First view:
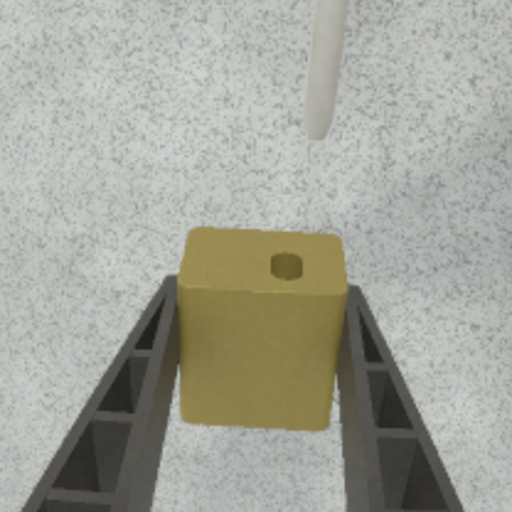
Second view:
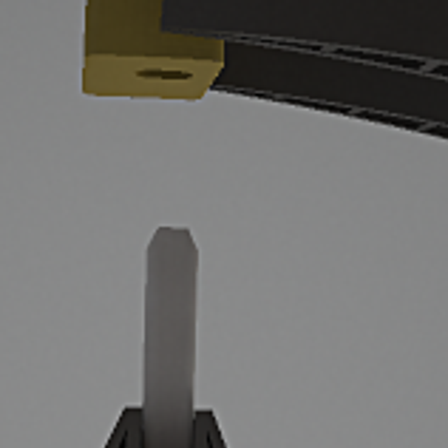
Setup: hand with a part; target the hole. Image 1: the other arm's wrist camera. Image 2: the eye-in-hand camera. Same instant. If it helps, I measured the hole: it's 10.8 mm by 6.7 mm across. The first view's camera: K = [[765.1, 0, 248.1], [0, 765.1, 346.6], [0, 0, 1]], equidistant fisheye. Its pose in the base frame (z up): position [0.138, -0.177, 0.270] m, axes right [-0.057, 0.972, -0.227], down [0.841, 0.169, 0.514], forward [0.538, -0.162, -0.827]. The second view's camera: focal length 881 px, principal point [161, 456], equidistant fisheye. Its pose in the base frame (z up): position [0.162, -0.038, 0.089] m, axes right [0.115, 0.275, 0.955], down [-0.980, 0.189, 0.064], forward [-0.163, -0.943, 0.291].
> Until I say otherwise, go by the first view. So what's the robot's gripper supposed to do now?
Tilt the part's tail end 2.5° left, pivoting on its leading end. Move the part 3 mm left and 2 mm away from the camera. Then guide it straight in.
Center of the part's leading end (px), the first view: [314, 134]
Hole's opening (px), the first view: [286, 266]
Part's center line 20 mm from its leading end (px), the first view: [328, 30]
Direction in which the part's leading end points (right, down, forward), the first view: [-0.08, 0.79, 0.61]
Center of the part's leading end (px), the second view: [172, 228]
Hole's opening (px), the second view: [163, 74]
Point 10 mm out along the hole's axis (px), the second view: [162, 125]
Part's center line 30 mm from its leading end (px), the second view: [168, 390]
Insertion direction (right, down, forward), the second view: [0.04, -0.98, -0.19]
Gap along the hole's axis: 30 mm
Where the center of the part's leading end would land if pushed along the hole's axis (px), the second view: [178, 71]
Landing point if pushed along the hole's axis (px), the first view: [302, 273]
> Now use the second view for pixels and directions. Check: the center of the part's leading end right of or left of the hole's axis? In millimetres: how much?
Right, 3 mm
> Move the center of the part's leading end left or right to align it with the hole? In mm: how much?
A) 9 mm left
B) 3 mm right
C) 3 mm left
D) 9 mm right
C
